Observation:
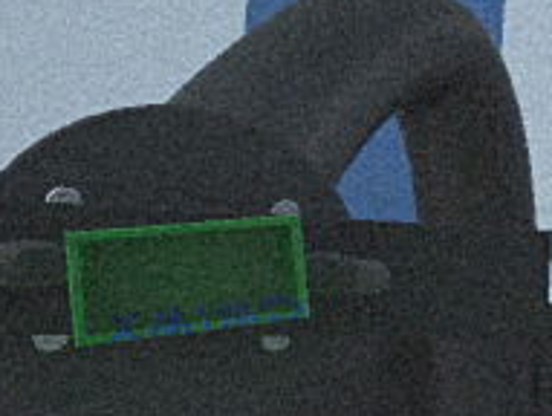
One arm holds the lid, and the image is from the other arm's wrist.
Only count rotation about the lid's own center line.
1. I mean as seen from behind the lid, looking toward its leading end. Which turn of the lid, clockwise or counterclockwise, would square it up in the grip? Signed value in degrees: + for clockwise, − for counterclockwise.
-9
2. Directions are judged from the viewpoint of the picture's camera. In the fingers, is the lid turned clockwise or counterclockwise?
Counterclockwise
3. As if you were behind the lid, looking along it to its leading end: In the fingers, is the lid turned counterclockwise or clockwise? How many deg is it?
9° clockwise
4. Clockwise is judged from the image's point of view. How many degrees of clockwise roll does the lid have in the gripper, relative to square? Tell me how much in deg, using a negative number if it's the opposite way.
-9
